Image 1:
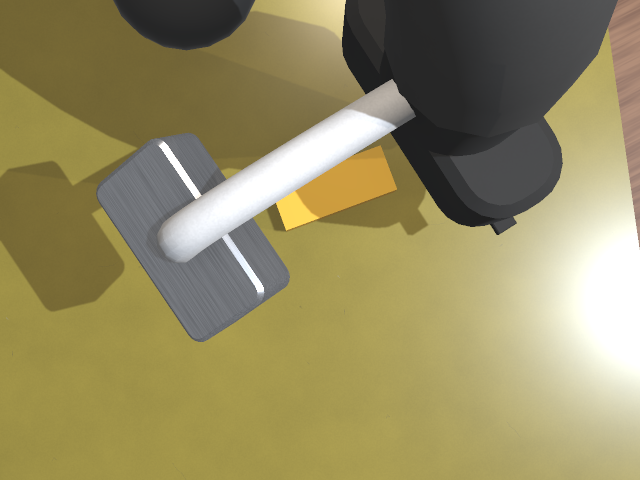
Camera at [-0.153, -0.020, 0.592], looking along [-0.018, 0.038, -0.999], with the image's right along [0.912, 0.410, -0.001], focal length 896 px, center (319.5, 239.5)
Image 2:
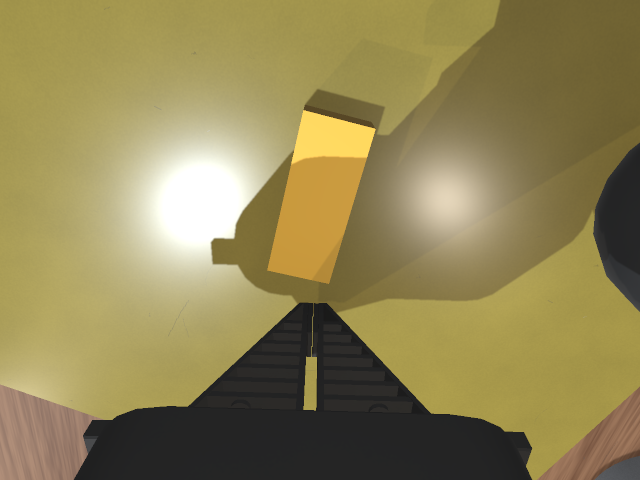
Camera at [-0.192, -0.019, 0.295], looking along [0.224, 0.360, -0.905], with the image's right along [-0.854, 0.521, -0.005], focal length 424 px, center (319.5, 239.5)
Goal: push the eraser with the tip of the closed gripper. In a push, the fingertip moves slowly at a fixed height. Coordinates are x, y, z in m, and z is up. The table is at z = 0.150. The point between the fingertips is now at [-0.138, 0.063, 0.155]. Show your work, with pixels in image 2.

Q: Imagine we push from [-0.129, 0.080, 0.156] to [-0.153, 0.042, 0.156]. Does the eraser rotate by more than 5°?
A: Center of mass: [317, 198]
Path: [316, 353] to [316, 258]
The line of the push goes through the center of mass.
That leaves almost no lever to turn it.
Answer: No.
